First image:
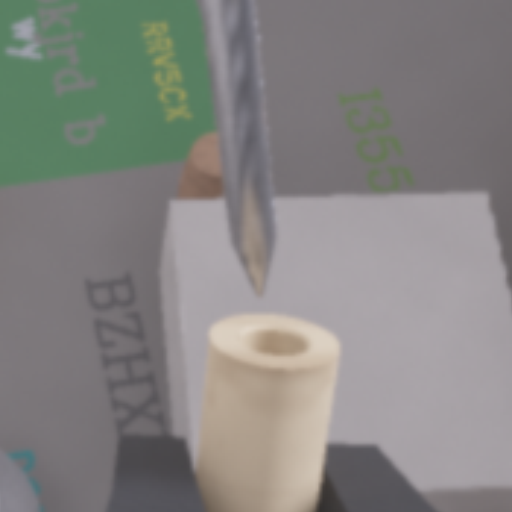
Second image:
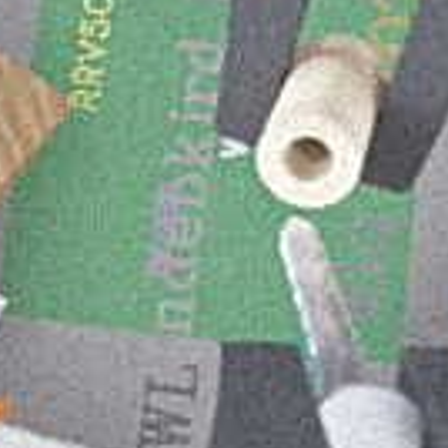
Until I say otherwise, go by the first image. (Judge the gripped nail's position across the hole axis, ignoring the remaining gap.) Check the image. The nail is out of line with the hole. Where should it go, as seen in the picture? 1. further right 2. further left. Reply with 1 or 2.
1
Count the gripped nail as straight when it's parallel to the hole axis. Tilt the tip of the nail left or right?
Left
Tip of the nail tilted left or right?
Right
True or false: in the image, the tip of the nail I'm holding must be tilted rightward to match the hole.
False
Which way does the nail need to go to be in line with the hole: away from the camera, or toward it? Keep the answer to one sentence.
It needs to go toward the camera.
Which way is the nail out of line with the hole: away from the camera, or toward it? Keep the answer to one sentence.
It is out of line away from the camera.
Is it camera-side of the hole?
No.
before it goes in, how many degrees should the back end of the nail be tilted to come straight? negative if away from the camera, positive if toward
-14°
